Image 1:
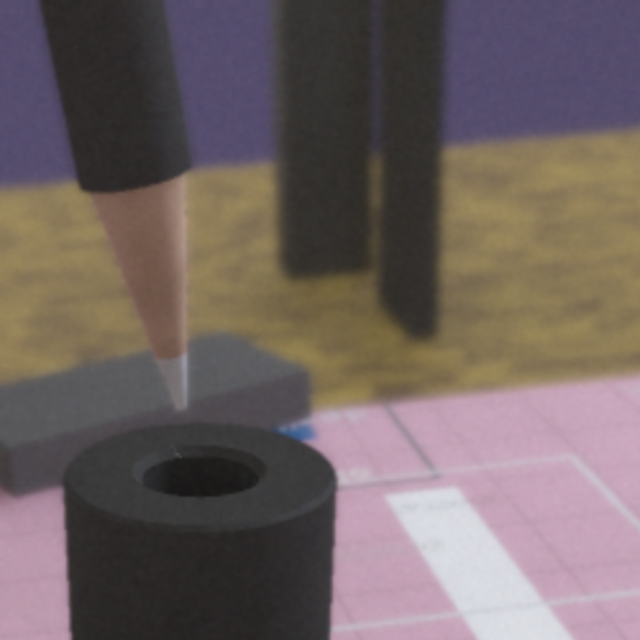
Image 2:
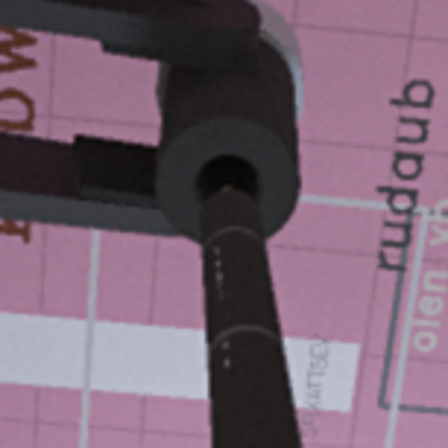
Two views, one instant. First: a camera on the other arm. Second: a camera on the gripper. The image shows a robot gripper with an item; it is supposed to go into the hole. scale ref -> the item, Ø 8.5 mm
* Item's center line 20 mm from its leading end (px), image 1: [130, 147]
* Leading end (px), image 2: [226, 189]
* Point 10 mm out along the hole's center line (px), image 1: [199, 348]
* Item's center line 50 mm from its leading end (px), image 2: [237, 284]
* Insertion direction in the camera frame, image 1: [0.01, 0.86, 0.51]
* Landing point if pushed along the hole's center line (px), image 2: [227, 175]
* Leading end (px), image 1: [181, 408]
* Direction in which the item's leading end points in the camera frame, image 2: [-0.05, -0.40, 0.92]
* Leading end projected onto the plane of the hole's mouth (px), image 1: [182, 472]
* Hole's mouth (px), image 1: [199, 470]
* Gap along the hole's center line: 5.3 mm
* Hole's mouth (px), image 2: [227, 185]
